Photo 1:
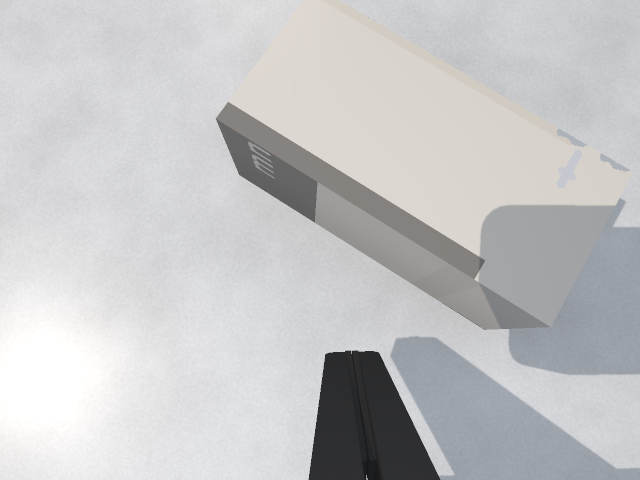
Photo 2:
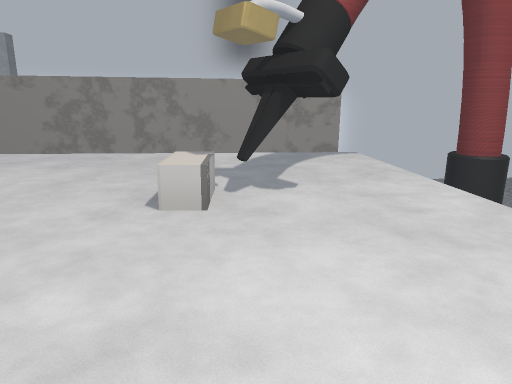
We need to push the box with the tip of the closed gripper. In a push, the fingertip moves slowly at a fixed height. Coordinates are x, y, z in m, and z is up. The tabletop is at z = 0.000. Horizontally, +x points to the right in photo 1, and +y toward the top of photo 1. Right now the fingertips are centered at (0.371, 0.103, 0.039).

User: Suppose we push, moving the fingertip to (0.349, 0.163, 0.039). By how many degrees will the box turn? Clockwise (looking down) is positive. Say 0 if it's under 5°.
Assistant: 12

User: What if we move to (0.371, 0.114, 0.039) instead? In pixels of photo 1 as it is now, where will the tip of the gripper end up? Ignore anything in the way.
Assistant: (350, 313)

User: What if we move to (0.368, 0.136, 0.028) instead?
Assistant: (332, 232)

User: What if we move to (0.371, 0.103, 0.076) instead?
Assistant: (371, 370)

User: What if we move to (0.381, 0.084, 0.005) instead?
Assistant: (373, 419)
